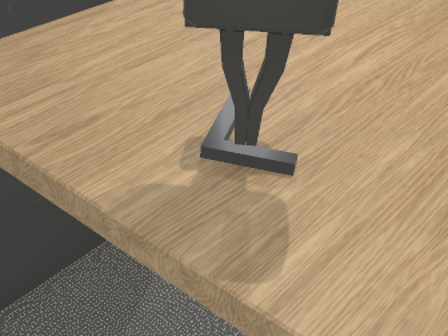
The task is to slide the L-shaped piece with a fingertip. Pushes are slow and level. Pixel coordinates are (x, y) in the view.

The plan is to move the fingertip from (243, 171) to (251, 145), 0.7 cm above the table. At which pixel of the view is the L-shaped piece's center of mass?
(237, 132)

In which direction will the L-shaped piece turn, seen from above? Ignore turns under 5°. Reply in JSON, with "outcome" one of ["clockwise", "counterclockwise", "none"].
{"outcome": "counterclockwise"}
